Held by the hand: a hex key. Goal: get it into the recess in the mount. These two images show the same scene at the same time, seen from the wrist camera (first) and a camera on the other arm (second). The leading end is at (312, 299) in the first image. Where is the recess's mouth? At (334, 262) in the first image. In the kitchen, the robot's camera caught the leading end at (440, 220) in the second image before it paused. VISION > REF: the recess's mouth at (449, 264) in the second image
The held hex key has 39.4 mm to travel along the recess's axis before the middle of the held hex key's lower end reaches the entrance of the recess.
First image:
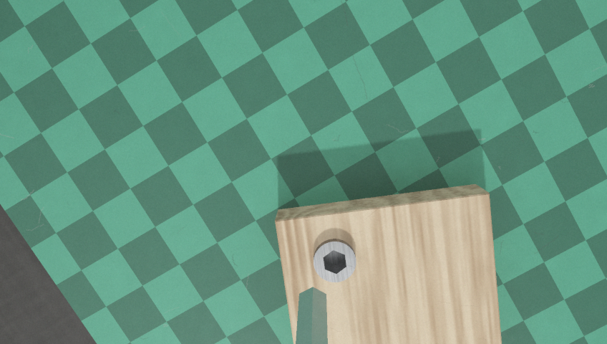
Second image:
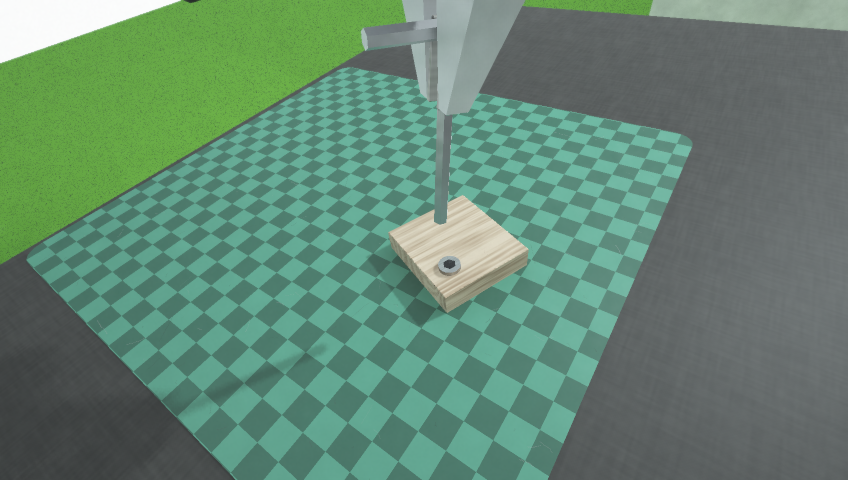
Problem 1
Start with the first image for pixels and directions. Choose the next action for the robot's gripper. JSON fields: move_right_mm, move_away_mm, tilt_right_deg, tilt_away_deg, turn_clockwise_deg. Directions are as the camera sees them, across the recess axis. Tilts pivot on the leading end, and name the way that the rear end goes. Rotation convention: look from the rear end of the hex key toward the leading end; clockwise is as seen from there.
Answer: {"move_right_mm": 5.8, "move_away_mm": 5.5, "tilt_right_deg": 1, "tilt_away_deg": -7, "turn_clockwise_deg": -8}
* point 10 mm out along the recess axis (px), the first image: (336, 274)
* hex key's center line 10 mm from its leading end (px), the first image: (312, 325)
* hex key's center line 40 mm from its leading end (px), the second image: (443, 143)
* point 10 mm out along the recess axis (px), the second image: (448, 251)
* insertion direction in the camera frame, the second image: [0.11, 0.70, 0.70]
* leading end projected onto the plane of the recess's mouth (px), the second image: (445, 275)
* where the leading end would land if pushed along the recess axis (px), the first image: (313, 244)
